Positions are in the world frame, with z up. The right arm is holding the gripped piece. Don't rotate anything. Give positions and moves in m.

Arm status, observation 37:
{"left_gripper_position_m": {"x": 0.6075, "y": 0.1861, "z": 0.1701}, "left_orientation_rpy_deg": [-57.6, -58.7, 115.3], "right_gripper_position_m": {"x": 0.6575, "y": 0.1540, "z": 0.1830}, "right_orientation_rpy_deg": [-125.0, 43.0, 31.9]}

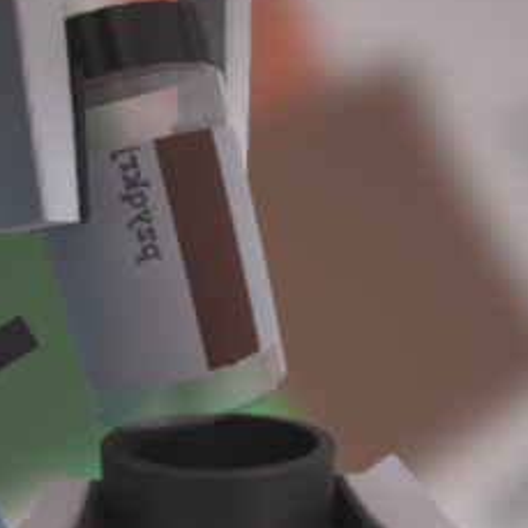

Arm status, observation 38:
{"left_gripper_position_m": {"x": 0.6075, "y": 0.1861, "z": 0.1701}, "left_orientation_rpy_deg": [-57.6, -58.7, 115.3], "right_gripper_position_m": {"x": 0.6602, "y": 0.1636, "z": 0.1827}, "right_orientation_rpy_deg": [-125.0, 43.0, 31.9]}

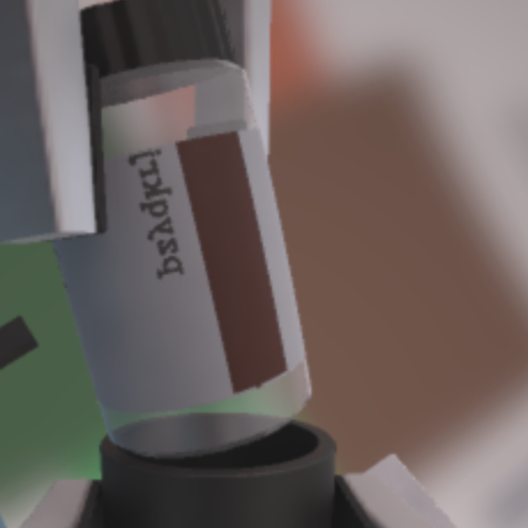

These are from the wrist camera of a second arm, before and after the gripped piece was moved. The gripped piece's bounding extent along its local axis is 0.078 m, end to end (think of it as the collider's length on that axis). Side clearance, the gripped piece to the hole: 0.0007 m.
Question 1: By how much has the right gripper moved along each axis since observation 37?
{"x": 0.0027, "y": 0.0096, "z": -0.0003}
